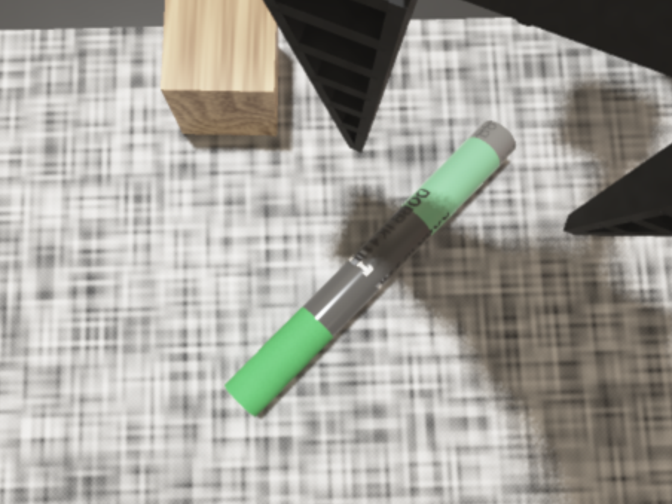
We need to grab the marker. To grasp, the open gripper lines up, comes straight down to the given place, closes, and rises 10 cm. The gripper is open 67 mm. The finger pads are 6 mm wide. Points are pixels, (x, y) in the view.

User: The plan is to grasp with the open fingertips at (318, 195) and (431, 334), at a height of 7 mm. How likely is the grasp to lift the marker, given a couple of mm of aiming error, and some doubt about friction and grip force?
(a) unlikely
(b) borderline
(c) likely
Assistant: c
